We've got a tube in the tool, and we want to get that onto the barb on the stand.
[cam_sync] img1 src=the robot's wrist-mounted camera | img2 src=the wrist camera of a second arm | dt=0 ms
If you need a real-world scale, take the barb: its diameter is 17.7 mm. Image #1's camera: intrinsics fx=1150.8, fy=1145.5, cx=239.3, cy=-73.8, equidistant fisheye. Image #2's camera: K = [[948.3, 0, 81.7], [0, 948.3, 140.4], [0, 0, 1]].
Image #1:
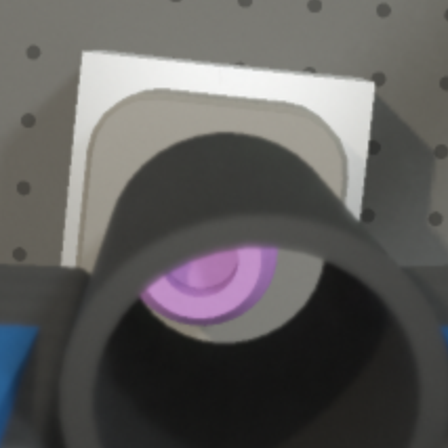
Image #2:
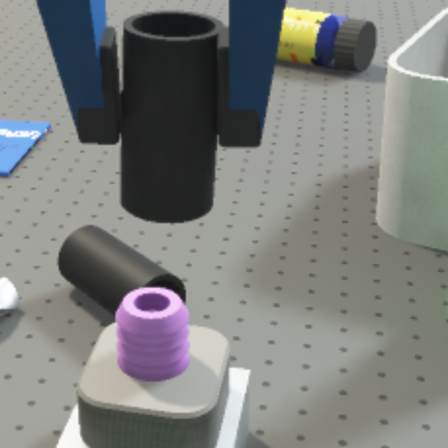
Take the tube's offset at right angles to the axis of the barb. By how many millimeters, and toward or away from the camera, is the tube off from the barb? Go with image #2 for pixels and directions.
5 mm away from the camera.
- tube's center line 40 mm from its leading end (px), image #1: (254, 388)
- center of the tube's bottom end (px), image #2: (166, 201)
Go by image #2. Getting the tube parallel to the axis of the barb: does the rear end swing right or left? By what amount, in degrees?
left, 3 degrees
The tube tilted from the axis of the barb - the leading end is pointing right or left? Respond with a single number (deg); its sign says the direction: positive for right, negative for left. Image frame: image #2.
-3
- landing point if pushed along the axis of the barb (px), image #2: (167, 290)
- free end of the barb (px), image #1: (199, 259)
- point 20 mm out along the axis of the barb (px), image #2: (150, 227)
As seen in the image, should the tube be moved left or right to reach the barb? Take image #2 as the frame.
Left
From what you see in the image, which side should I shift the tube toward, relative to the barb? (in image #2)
The left
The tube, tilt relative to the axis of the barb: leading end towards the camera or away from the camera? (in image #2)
away
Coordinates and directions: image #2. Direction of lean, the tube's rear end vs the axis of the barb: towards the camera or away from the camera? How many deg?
towards, 2 degrees
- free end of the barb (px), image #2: (151, 302)
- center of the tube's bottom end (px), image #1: (225, 248)
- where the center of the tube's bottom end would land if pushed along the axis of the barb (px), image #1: (228, 209)
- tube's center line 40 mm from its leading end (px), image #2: (172, 37)
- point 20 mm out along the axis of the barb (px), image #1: (192, 299)
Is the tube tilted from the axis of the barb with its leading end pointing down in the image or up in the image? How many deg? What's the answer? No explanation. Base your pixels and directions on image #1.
up, 1 degree
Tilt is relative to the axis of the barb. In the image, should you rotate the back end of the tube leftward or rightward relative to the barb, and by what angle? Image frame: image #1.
Leftward, 3°
